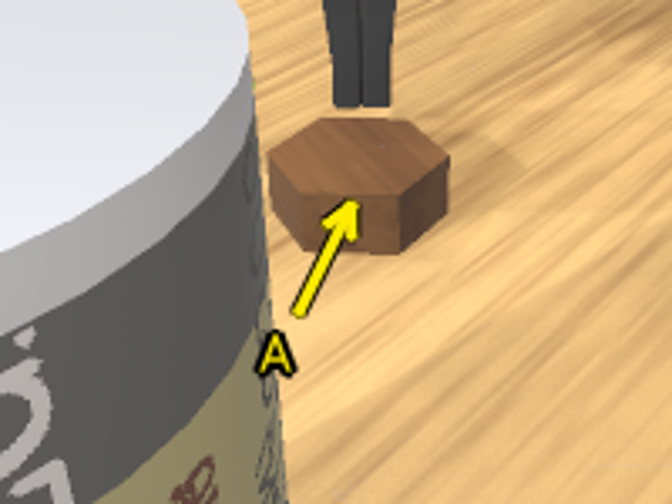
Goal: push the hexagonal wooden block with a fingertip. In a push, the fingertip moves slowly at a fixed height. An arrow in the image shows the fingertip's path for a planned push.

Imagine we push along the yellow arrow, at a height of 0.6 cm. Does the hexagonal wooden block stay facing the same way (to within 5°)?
Yes.
